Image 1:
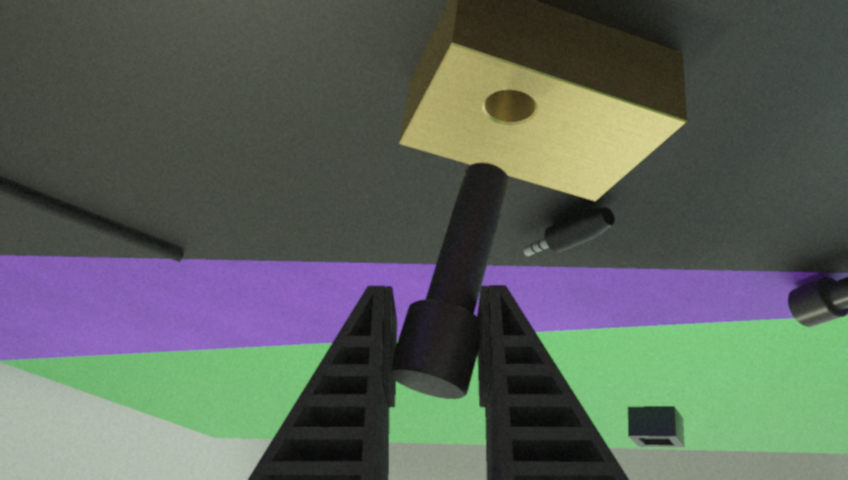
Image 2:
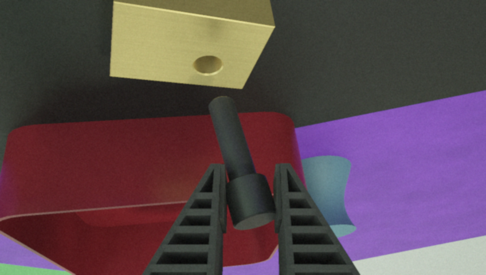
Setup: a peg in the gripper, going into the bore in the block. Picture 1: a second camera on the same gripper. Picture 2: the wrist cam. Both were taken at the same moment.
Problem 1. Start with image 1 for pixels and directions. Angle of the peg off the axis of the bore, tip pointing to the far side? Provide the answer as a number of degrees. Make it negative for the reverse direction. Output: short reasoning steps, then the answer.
Tip at (487, 174)
30 mm back along its center line: (450, 301)
If it were straight, that would be at (475, 306)
The difference has a component of 0.0 px to the near side
At about 2.02 px/mm, that's 0.0 / 2.02 = 0.0 mm
Its tail end leans asin(0.0 / 30) = 0° that way
Final answer: 0
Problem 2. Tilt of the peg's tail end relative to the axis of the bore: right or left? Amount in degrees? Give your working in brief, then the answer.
Tip at (487, 174)
30 mm back along its center line: (450, 301)
If it were straight, that would be at (475, 306)
The difference has a component of 24.8 px left
At about 5.27 px/mm, that's 24.8 / 5.27 = 4.7 mm
Its tail end leans asin(4.7 / 30) = 9° that way, so its tip points right
Final answer: 9° left
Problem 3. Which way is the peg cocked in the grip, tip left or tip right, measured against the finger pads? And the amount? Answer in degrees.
16° right
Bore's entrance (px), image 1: (509, 108)
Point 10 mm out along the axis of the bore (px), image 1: (506, 144)
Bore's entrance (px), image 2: (208, 65)
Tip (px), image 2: (220, 102)
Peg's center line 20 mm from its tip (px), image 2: (234, 149)
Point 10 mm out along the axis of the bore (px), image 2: (209, 86)
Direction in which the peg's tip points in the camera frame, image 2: [-0.27, -0.85, 0.46]
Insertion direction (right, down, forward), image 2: [-0.11, -0.88, 0.47]
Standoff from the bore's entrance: 17.9 mm
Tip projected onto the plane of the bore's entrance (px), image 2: (216, 64)
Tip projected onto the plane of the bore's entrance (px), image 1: (494, 106)
